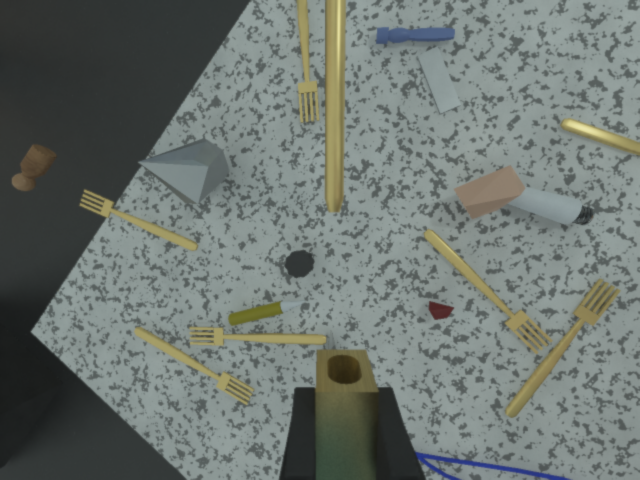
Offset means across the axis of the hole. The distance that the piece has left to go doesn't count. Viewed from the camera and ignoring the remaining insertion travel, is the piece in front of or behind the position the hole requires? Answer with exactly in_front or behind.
behind

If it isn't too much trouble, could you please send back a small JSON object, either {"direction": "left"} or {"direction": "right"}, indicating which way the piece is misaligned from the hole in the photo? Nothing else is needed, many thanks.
{"direction": "left"}

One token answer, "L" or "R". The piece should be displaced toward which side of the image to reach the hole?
R

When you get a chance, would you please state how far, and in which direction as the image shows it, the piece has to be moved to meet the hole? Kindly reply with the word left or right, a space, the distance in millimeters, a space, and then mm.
right 3.2 mm
